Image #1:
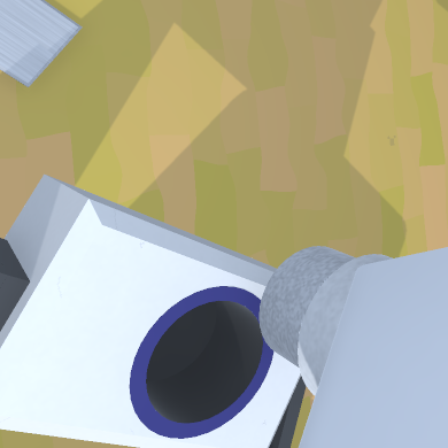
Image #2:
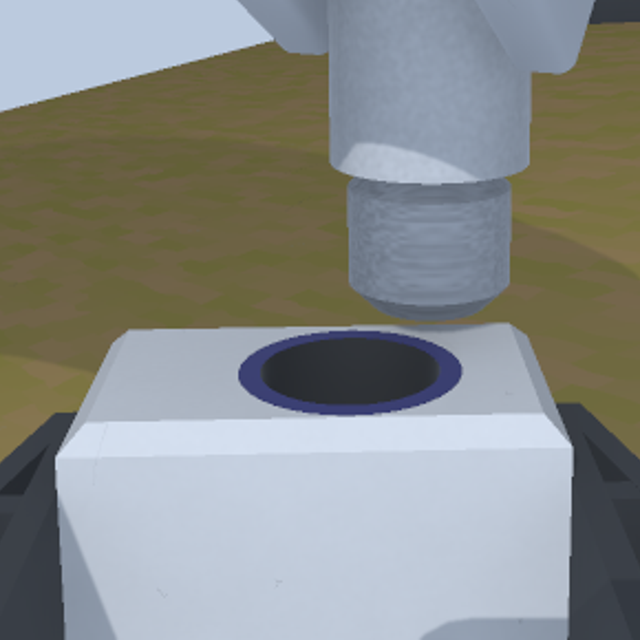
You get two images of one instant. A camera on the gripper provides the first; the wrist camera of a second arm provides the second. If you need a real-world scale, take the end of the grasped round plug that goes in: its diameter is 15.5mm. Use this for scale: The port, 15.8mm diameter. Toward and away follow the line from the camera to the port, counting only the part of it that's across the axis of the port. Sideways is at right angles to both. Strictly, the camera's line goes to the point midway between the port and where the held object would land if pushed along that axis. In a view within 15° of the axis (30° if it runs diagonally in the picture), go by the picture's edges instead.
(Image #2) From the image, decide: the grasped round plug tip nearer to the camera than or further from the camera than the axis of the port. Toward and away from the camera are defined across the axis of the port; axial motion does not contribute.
Further
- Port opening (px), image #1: (208, 360)
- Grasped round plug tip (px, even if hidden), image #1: (300, 296)
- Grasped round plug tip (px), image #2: (428, 302)
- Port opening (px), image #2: (350, 369)
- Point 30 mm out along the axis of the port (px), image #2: (347, 28)
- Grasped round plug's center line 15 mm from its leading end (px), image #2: (429, 150)
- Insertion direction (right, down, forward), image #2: [0.00, 0.98, 0.19]
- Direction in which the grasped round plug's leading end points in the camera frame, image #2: [0.00, 0.98, 0.19]
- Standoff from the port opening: 2 mm
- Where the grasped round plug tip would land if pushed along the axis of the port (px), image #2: (428, 323)
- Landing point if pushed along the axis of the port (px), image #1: (291, 292)
